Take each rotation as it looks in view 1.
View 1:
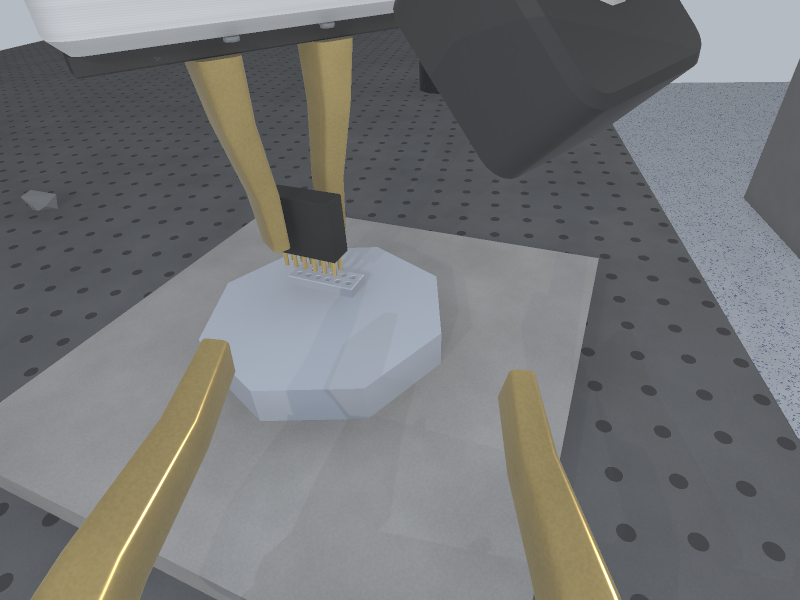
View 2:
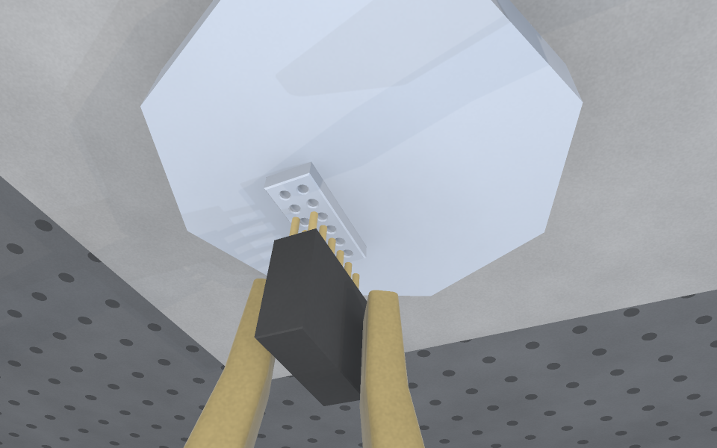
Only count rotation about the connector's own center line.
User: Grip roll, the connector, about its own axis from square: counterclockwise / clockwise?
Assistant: Counterclockwise
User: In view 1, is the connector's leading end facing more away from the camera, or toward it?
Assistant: Away
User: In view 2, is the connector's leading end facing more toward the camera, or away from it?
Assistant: Away
